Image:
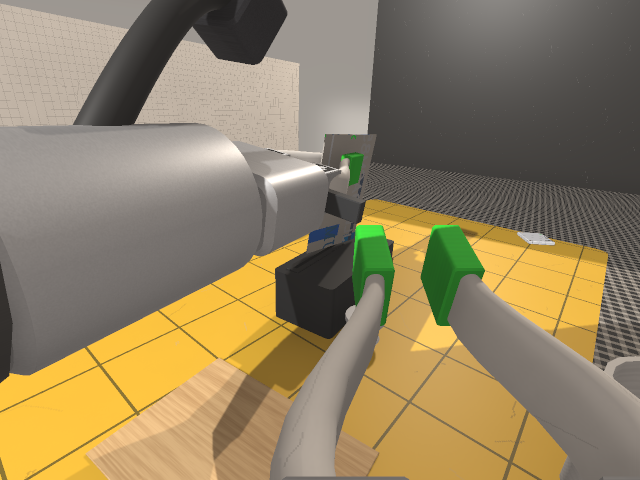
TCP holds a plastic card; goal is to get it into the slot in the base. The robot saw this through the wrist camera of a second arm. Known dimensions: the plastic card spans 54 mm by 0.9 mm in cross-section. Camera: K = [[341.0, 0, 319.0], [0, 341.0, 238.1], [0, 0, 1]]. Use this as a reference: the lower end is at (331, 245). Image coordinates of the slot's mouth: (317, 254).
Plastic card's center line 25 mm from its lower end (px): (337, 216)
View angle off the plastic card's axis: 64 degrees
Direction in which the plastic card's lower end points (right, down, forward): [-0.16, 0.89, 0.42]
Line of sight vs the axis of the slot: 66 degrees
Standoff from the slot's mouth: 2 mm
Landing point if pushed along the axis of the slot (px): (331, 247)
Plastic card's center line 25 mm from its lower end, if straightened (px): (332, 215)
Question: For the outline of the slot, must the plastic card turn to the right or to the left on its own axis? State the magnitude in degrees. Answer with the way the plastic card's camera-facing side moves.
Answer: 12 degrees right
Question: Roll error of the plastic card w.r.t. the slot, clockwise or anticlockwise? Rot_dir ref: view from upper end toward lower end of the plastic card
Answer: Clockwise
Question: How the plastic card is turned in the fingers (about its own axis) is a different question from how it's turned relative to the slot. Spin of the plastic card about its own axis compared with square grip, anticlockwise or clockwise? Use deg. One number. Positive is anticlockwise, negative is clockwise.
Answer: -13
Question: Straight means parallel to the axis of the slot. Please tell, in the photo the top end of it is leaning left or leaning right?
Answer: right
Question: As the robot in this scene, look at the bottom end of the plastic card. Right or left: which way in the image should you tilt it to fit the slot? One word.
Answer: right
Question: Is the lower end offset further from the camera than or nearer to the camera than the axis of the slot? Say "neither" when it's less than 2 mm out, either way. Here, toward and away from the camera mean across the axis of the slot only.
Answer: Further
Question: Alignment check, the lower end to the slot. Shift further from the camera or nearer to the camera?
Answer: Nearer
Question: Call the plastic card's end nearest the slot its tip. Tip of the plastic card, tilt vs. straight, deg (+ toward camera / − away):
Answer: -4°
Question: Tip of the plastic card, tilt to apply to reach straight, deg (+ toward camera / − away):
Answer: 4°
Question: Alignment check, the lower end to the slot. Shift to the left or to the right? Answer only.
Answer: Left
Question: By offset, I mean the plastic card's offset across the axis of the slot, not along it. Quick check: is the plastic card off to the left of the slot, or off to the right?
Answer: It's off to the right.
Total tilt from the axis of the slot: 8 degrees
